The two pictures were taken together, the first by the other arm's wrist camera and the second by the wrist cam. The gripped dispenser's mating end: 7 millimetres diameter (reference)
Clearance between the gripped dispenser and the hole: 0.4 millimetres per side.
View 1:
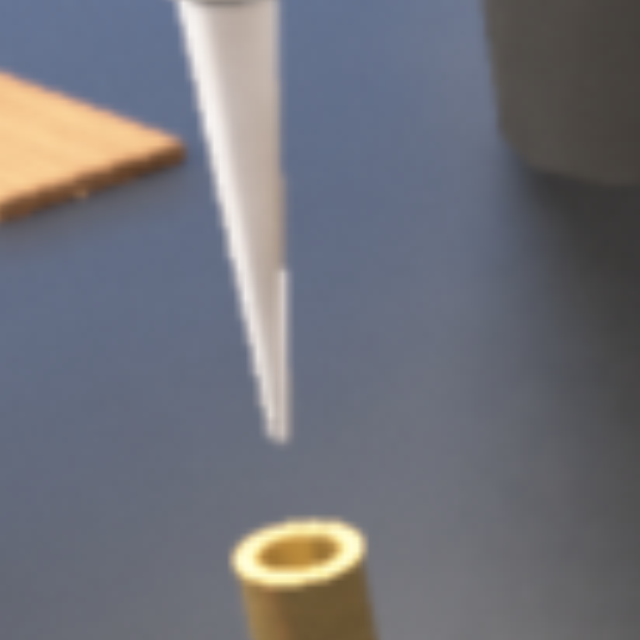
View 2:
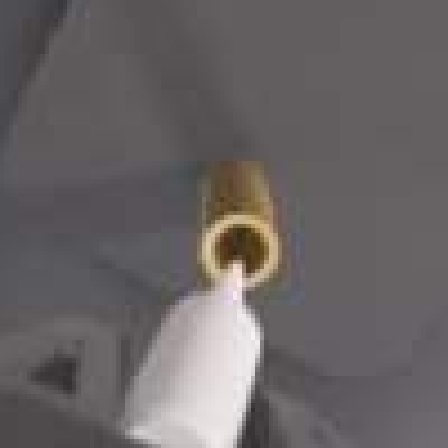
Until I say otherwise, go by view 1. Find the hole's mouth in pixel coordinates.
(298, 552)
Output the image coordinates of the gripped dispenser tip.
(280, 436)
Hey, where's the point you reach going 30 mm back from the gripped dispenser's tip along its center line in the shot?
(236, 66)
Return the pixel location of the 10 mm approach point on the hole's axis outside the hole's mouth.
(276, 441)
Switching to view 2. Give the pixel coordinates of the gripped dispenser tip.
(235, 266)
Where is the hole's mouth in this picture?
(240, 251)
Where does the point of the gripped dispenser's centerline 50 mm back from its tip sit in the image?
(197, 375)
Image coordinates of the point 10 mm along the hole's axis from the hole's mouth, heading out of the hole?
(242, 270)
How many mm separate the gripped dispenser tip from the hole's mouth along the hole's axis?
10.9 mm
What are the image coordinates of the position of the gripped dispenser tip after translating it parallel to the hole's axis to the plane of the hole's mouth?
(233, 246)
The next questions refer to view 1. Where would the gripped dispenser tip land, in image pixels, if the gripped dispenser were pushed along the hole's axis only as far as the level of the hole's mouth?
(304, 557)
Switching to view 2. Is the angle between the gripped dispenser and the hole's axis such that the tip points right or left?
right
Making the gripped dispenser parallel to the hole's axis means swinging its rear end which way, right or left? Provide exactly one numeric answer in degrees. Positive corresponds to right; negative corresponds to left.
6
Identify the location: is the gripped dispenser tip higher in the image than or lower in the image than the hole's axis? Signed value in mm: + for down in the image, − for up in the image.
-0.8
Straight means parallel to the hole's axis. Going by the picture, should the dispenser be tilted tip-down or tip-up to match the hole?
tip-up
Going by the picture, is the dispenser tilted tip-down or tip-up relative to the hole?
tip-down
